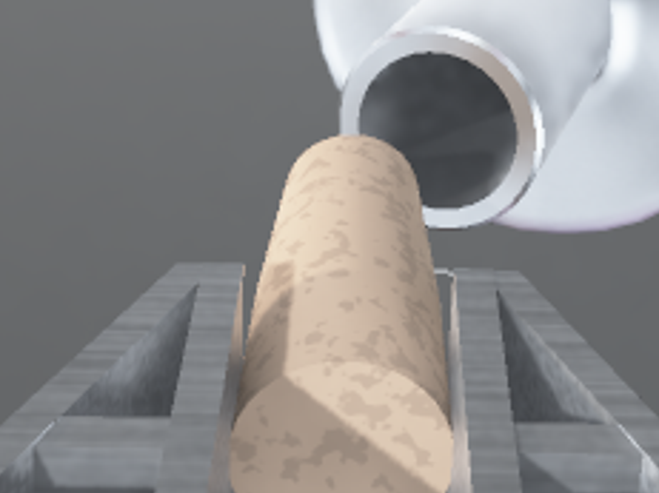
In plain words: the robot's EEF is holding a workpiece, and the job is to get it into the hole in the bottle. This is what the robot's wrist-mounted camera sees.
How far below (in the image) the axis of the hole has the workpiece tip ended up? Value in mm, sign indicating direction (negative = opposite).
2.9
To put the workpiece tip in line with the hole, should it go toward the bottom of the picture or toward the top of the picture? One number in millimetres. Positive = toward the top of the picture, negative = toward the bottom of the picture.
2.9
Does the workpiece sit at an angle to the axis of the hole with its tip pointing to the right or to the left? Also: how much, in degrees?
17° left
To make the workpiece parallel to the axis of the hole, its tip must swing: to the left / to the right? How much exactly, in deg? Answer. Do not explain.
17° right
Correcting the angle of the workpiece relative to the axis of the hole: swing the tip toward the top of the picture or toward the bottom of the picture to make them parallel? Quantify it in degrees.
7° down
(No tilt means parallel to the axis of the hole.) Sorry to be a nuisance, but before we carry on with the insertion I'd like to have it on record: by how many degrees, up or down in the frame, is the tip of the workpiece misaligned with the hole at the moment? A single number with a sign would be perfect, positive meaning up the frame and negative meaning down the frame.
+7°
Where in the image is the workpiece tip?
(351, 194)
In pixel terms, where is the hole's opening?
(436, 131)
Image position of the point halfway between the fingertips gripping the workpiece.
(345, 352)
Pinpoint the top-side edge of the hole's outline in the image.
(436, 52)
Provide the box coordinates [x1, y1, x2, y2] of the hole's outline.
[358, 51, 517, 209]
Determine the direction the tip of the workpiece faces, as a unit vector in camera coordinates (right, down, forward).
[-0.06, -0.30, 0.95]
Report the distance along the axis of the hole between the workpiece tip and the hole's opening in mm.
6.0 mm
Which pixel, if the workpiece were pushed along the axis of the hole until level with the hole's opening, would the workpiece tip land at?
(378, 164)
